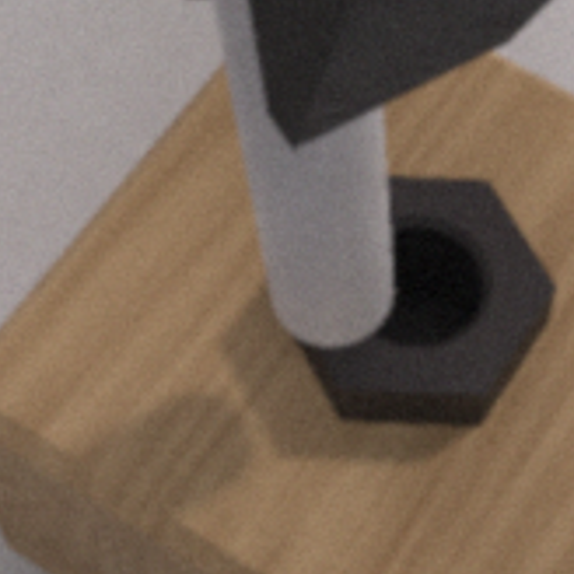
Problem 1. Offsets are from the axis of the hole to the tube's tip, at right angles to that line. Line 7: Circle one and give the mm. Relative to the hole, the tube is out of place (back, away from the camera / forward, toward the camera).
Forward, toward the camera, 4.5 mm
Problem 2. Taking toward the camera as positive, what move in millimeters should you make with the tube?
-4.5 mm
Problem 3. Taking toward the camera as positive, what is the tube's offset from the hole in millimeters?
4.5 mm
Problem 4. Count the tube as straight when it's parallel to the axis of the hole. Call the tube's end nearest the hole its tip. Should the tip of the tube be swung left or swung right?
It should be swung left.
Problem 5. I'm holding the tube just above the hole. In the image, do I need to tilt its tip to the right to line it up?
No
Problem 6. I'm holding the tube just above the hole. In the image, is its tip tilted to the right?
Yes
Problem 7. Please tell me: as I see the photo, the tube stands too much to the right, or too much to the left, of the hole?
Too much to the left
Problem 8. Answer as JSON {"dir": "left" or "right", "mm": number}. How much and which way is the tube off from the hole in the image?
{"dir": "left", "mm": 6.2}
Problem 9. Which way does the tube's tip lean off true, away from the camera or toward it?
Away
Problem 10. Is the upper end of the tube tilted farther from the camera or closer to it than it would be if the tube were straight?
closer
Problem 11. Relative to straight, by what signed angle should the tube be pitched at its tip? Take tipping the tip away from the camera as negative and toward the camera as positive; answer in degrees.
+3°
